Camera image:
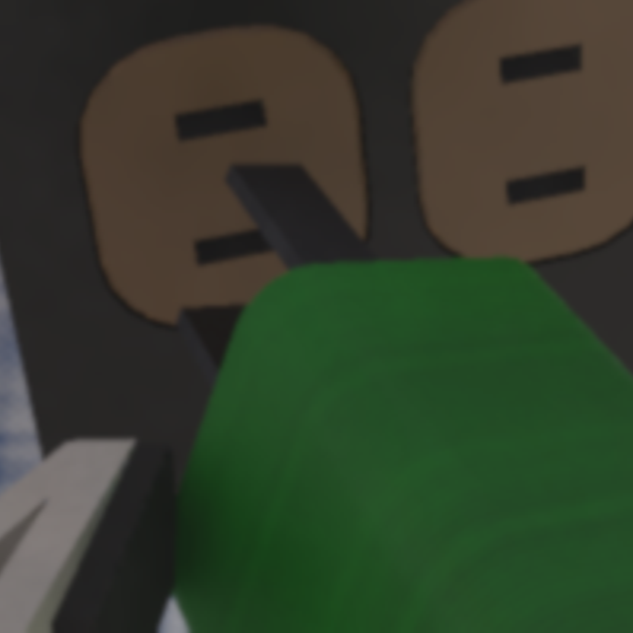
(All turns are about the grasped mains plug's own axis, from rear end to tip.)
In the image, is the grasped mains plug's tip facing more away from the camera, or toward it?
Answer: away

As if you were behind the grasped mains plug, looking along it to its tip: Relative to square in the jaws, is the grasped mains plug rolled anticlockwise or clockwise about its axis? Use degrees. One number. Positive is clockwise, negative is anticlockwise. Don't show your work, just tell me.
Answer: 28

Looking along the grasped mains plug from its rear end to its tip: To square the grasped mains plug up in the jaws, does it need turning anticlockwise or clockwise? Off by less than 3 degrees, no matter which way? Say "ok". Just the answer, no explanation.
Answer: anticlockwise

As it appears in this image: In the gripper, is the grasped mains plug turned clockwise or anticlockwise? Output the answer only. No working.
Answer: clockwise

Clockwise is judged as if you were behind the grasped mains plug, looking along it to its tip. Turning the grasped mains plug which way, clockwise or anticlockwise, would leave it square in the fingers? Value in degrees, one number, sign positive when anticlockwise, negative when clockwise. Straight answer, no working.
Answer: 28
